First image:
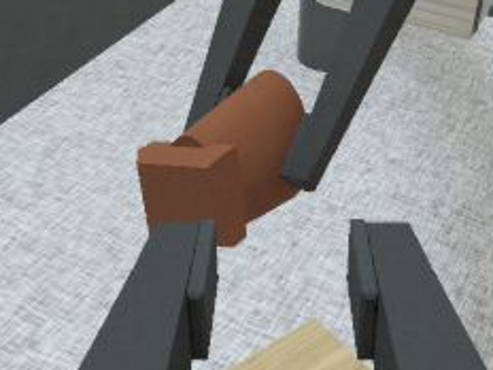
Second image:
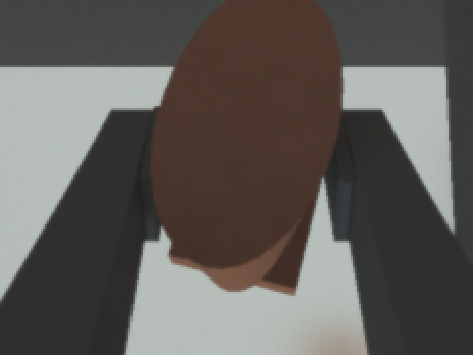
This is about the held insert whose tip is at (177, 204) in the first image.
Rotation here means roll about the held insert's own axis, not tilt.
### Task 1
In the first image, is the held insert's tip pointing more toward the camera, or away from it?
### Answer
toward
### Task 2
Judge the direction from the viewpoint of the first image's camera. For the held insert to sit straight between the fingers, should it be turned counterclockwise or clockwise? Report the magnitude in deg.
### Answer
15° clockwise
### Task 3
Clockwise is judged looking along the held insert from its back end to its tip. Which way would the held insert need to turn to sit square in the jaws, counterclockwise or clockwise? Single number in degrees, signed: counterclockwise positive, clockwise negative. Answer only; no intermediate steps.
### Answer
15
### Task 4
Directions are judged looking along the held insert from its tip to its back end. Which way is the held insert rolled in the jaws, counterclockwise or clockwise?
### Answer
counterclockwise
